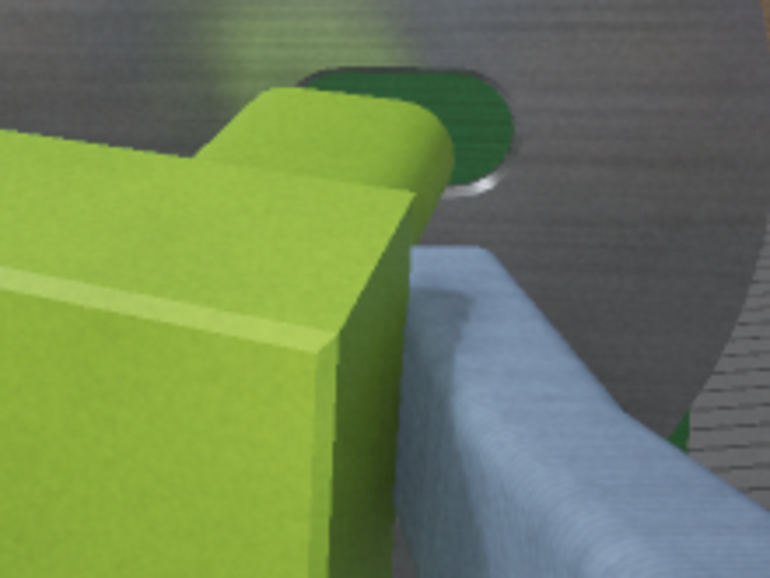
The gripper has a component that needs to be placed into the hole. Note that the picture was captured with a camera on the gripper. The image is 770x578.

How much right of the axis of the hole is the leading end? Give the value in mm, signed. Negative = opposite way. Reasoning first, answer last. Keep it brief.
Leading end at [346, 142], hole at [397, 132]
Gap along the axis ≈ 2.6 mm
Pushed straight in, it lands at [347, 135]
Its miss has a component of 50.1 px left
Scale that way ≈ 8.22 px/mm
Offset = 50.1 / 8.22 = 6.1 mm
Final answer: -6.1
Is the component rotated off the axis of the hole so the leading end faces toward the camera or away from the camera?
Toward
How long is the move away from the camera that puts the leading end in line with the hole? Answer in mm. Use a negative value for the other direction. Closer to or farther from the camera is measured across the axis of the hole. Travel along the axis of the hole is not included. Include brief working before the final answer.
Leading end at [346, 142], hole at [397, 132]
Gap along the axis ≈ 2.6 mm
Pushed straight in, it lands at [347, 135]
Its miss has a component of 7.2 px away from the camera
Scale that way ≈ 7.67 px/mm
Offset = 7.2 / 7.67 = 0.9 mm
Final answer: -0.9
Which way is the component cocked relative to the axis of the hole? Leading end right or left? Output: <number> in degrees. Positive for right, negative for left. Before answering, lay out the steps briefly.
Leading end at [346, 142]
50 mm back along its center line: [206, 330]
If it were straight, that would be at [323, 332]
The difference has a component of 119.0 px left
At about 11.58 px/mm, that's 119.0 / 11.58 = 10.3 mm
Its back end leans asin(10.3 / 50) = 12° that way, so its leading end points right
Final answer: 12
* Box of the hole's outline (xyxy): [285, 74, 512, 189]
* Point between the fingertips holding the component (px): [126, 357]
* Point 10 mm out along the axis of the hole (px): [397, 159]
